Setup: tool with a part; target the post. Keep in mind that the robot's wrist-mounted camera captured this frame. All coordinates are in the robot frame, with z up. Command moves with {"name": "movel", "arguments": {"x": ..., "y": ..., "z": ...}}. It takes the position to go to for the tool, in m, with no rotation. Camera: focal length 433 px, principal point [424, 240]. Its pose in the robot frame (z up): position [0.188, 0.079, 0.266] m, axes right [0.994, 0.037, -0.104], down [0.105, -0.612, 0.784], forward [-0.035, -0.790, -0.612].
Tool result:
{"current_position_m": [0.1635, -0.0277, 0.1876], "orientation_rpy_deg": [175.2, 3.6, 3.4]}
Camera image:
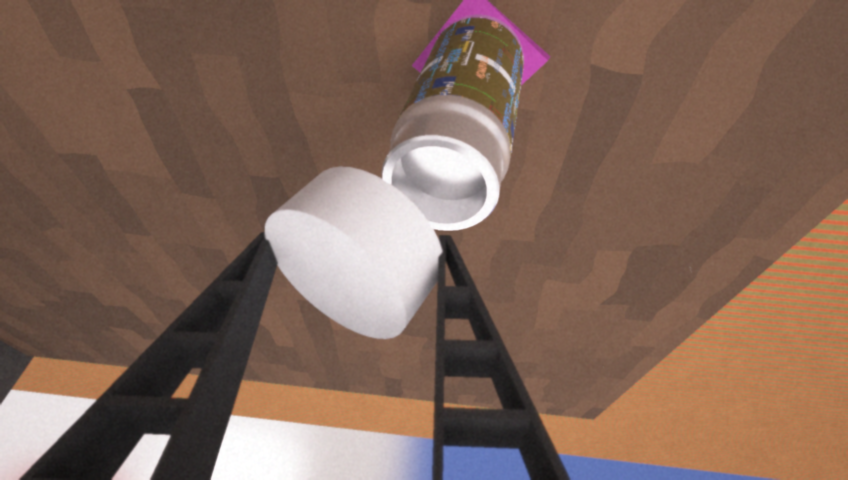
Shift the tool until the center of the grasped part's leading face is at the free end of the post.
{"name": "movel", "arguments": {"x": 0.1815, "y": -0.0343, "z": 0.1587}}
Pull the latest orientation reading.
[175.2, 3.6, 3.4]
